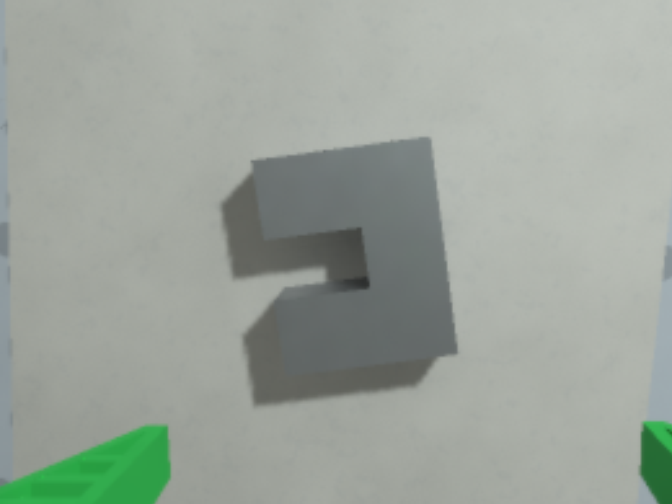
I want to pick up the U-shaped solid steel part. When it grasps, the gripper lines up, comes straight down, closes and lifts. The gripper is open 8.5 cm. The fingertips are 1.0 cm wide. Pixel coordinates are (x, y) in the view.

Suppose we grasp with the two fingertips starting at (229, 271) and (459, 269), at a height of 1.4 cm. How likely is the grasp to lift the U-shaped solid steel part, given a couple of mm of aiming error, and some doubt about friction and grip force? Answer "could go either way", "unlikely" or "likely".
likely
